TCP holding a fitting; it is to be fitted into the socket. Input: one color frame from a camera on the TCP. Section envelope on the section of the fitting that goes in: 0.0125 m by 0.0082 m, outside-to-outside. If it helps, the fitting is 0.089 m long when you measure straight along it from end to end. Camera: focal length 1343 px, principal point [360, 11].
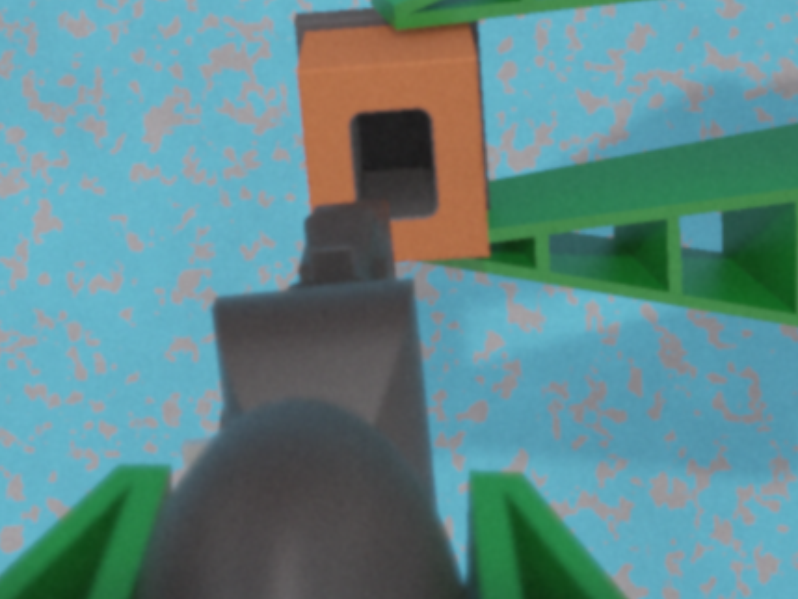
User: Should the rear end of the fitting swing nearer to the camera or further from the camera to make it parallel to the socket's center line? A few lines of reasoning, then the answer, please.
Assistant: Tip at [356, 256]
50 mm back along its center line: [331, 471]
If it were straight, that would be at [338, 548]
The difference has a component of 73.9 px nearer to the camera
At about 12.49 px/mm, that's 73.9 / 12.49 = 5.9 mm
Its rear end leans asin(5.9 / 50) = 7° that way, so its tip points further from the camera
Answer: further

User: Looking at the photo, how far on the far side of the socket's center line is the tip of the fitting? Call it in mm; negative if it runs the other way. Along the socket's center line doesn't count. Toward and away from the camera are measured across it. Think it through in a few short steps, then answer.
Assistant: Tip at [356, 256], socket at [394, 165]
Gap along the axis ≈ 25.6 mm
Pushed straight in, it lands at [361, 171]
Its miss has a component of 7.2 px further from the camera
Scale that way ≈ 7.51 px/mm
Offset = 7.2 / 7.51 = 1.0 mm
Answer: 1.0

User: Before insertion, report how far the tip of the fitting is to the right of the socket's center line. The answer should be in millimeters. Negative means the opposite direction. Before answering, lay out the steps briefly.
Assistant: Tip at [356, 256], socket at [394, 165]
Gap along the axis ≈ 25.6 mm
Pushed straight in, it lands at [361, 171]
Its miss has a component of 32.3 px to the left
Scale that way ≈ 7.96 px/mm
Offset = 32.3 / 7.96 = 4.1 mm
Answer: -4.1

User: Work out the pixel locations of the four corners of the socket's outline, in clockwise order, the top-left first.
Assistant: [349, 114], [429, 109], [437, 215], [359, 221]

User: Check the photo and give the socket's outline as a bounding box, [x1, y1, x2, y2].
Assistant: [349, 109, 437, 221]

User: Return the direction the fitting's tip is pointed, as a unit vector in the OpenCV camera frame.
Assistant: [0.03, -0.12, 0.99]

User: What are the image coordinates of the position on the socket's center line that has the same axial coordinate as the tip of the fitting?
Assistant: [394, 249]

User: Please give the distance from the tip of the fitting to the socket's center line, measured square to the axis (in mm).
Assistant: 4.2
